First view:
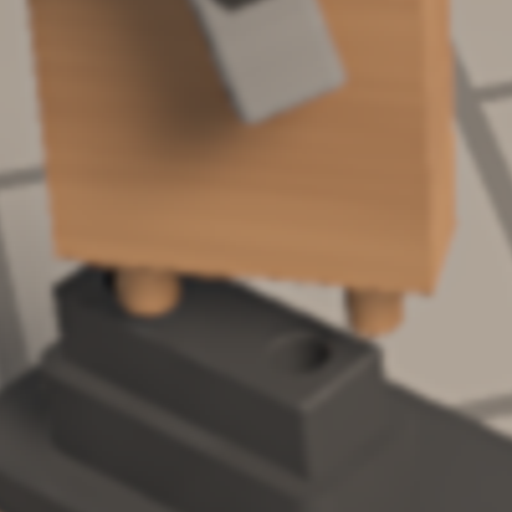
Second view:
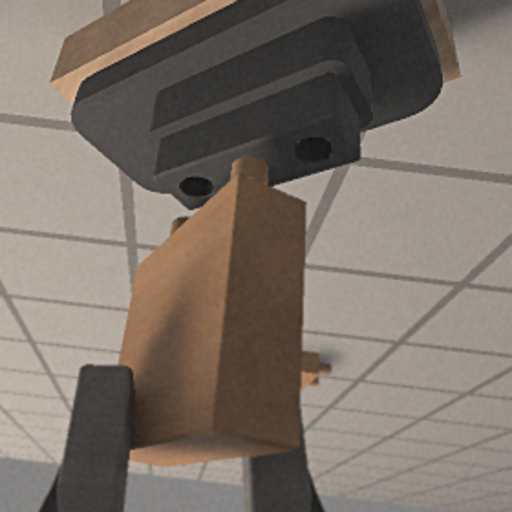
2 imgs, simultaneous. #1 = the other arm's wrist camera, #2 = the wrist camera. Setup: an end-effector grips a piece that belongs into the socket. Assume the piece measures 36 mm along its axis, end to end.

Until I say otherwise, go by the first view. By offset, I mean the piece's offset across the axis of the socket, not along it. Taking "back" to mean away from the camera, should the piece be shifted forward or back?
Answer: back

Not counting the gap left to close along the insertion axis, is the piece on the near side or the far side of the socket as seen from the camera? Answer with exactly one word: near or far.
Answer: near

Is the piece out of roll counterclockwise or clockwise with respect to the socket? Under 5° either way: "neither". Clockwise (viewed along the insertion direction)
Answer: Counterclockwise

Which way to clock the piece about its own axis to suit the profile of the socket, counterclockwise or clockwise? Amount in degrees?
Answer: Clockwise, 28.1°

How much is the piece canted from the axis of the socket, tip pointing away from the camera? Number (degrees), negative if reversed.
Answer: 0.8

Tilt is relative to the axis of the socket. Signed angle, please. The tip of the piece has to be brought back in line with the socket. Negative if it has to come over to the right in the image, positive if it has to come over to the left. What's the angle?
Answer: -2.0°

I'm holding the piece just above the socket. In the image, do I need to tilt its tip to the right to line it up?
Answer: Yes

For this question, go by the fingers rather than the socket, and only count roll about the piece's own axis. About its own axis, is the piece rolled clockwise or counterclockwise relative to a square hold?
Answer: Clockwise
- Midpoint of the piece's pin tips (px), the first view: [261, 312]
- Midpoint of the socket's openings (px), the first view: [214, 314]
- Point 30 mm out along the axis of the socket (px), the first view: [176, 10]
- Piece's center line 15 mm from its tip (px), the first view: [251, 163]
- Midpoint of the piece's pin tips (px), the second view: [215, 195]
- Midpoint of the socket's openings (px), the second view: [251, 170]
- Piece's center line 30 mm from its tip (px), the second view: [189, 401]
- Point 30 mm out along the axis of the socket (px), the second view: [238, 373]
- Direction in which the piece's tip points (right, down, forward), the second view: [0.12, -0.87, 0.49]
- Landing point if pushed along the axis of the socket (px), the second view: [217, 180]
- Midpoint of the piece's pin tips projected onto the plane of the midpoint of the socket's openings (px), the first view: [264, 338]
